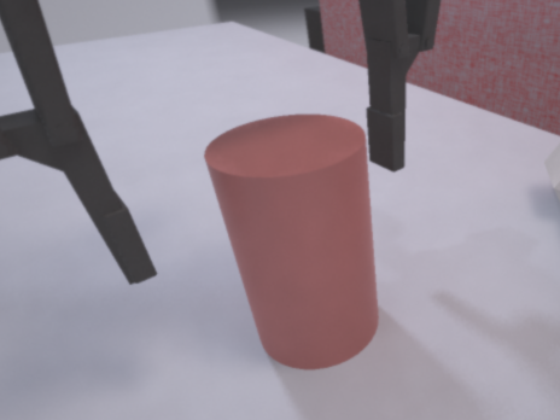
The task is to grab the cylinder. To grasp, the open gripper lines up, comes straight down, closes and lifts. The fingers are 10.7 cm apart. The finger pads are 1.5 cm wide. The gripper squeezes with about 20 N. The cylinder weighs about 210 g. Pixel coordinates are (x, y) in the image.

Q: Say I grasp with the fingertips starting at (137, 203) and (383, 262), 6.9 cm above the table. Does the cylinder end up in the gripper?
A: No
